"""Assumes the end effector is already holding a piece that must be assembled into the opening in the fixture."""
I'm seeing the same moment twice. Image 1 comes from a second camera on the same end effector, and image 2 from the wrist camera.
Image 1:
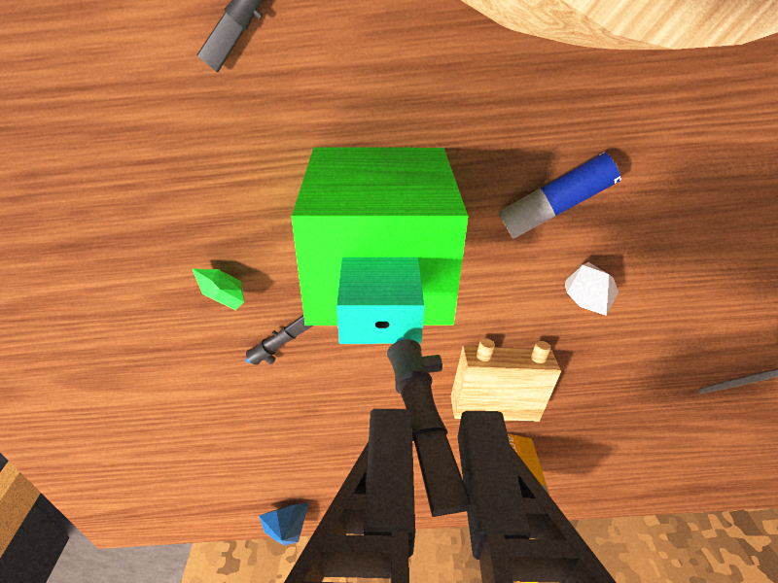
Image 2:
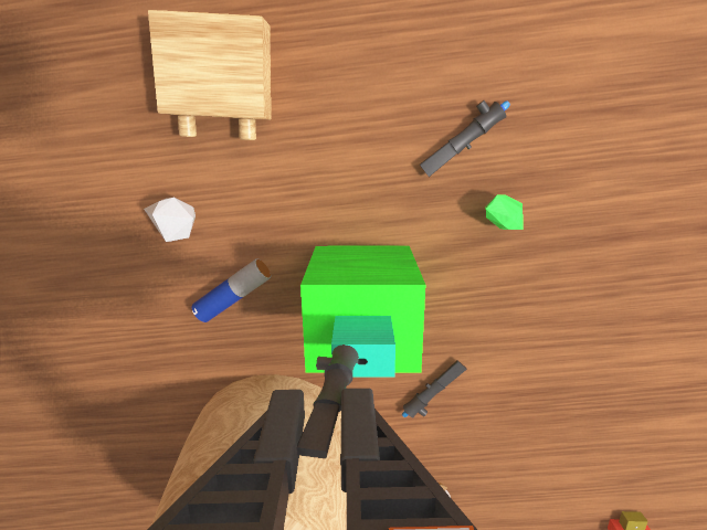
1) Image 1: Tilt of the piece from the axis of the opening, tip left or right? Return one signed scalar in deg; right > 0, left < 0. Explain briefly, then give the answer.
Tip at (400, 340)
50 mm back along its center line: (446, 492)
If it were straight, that would be at (411, 497)
The difference has a component of 35.8 px right
At about 4.62 px/mm, that's 35.8 / 4.62 = 7.7 mm
Its rear end leans asin(7.7 / 50) = 9° that way, so its tip points left
Final answer: -9
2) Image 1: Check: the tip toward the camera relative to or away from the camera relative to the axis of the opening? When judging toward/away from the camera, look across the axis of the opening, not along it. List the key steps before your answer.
Image 1: tip at (400, 340), opening at (382, 324)
Image 2: tip at (347, 349), opening at (362, 361)
Let g be the gap along the axis, d the offset away from image 1's camera, and s the offset to the right in image 1
s ≈ 5.3 mm
In image 1 it looks 4.8 mm out along the axis: 0.65 g + 0.76 d - 0.02 s = 4.8
In image 2 it looks -4.9 mm out along the axis: 0.53 g - 0.85 d + 0.04 s = -4.9
Solving: g = 0.3 mm, d = 6.2 mm
Final answer: away
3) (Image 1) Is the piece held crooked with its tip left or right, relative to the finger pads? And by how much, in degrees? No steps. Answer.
left, 11°
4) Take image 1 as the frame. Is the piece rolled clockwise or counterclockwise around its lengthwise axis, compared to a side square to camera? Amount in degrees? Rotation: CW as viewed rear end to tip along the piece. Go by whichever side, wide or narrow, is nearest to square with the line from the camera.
clockwise, 14°
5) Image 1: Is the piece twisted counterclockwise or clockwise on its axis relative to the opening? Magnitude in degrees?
0°
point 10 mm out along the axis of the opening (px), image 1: (382, 348)
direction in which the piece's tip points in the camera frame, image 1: [-0.17, -0.58, 0.80]
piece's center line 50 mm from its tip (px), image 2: (314, 442)
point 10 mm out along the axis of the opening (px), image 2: (362, 376)
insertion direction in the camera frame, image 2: [0.02, -0.32, 0.95]
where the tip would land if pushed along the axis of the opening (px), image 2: (347, 348)
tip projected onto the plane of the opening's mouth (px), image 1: (400, 339)
